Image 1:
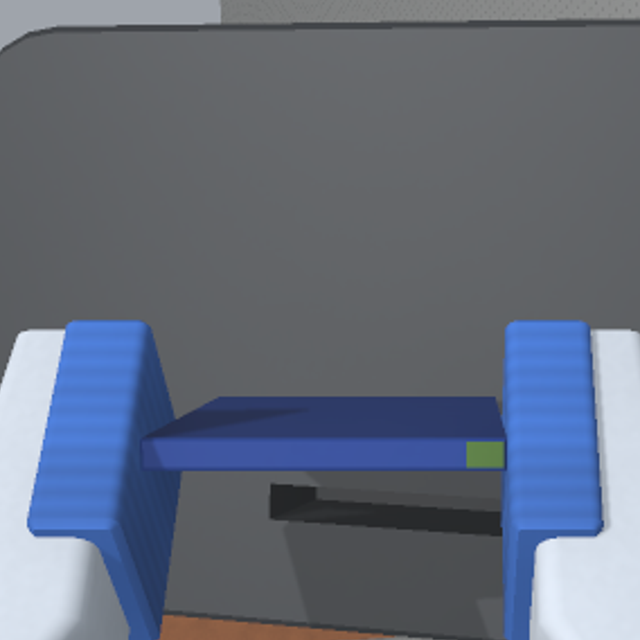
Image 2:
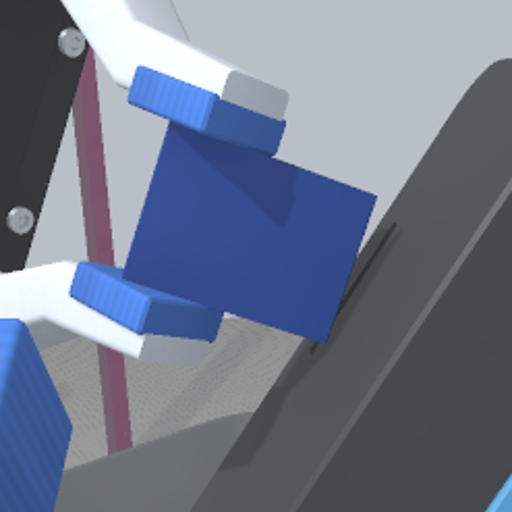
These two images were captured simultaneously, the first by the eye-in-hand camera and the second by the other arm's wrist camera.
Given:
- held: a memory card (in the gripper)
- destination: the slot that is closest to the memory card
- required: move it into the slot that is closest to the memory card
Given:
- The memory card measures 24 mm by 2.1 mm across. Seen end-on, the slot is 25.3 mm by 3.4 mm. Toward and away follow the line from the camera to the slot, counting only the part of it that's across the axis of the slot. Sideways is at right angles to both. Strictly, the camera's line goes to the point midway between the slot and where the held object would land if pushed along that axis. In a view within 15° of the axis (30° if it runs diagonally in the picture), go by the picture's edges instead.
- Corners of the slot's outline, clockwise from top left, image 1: x=269, y=483, x=540, y=501, x=539, y=539, x=269, y=519
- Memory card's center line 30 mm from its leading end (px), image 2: x=158, y=204

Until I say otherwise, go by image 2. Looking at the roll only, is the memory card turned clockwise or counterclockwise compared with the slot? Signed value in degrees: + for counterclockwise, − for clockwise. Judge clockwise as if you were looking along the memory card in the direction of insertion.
+2

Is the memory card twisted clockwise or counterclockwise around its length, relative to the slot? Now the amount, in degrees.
Counterclockwise, 2 degrees
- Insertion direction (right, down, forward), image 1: [0.24, -0.12, 0.96]
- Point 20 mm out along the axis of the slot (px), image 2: x=247, y=220
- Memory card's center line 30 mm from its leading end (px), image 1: x=326, y=451
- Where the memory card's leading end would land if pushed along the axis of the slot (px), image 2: x=371, y=283
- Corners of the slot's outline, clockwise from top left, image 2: x=394, y=221, x=397, y=224, x=311, y=355, x=309, y=350

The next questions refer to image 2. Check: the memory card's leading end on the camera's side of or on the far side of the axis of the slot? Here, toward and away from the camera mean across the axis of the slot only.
Camera's side

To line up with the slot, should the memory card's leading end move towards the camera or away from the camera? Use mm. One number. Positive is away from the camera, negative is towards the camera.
+10
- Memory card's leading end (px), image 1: x=357, y=408
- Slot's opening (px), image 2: x=352, y=288
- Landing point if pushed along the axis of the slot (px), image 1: x=370, y=404
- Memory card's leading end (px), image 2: x=350, y=270
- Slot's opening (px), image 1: x=401, y=510
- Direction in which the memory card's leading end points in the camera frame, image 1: [0.00, -0.13, 0.99]

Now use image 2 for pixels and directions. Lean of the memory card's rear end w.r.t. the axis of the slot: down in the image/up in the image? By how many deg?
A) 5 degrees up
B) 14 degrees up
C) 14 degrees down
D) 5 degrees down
C

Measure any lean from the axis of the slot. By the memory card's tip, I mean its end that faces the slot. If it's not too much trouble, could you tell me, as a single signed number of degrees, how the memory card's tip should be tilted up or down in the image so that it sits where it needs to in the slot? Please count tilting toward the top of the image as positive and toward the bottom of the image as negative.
-14°
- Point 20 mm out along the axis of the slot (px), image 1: x=328, y=551

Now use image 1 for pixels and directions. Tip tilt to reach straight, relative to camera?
13° toward the camera.

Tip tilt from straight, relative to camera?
13° away from the camera.
